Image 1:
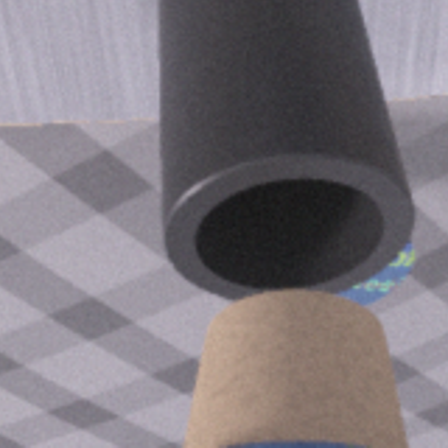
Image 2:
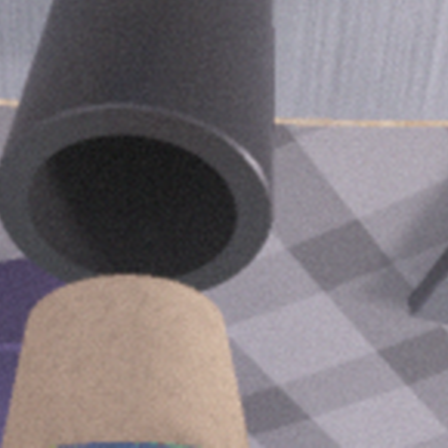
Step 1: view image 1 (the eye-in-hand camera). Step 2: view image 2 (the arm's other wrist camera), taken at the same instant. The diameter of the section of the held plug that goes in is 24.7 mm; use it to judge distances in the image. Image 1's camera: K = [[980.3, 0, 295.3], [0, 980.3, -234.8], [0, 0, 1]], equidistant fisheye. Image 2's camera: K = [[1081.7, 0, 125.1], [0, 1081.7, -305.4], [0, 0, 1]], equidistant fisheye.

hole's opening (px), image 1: [290, 238]
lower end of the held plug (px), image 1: [295, 342]
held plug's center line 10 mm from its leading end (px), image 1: [295, 410]
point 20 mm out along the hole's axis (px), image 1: [309, 364]
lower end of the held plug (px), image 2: [125, 332]
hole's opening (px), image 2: [131, 212]
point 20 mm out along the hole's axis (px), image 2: [110, 337]
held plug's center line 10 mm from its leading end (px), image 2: [125, 407]
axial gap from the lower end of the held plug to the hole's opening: 0.0177 m
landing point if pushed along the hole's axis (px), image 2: [142, 224]
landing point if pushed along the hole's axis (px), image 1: [280, 231]

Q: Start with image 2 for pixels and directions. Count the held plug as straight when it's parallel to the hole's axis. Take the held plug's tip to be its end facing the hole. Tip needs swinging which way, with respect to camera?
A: Away from the camera.

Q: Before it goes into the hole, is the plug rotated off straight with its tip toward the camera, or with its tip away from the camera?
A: It's rotated with its tip toward the camera.

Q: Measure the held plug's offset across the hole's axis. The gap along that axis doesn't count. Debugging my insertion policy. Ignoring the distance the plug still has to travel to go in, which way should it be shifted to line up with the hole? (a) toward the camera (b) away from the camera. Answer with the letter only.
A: a

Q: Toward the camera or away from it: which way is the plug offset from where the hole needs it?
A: Away

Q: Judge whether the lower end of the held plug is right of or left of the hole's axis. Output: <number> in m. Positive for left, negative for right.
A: -0.0015

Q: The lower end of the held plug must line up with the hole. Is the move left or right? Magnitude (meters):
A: left, 0.0015 m

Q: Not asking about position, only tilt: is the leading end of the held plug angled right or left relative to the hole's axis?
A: left
